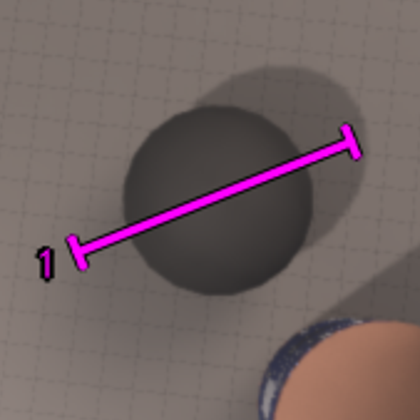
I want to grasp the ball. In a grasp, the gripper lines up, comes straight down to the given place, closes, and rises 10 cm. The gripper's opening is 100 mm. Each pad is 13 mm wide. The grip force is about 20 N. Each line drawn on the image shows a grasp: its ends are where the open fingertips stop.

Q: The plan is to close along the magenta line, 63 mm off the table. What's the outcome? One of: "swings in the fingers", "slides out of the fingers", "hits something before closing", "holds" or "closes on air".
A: slides out of the fingers
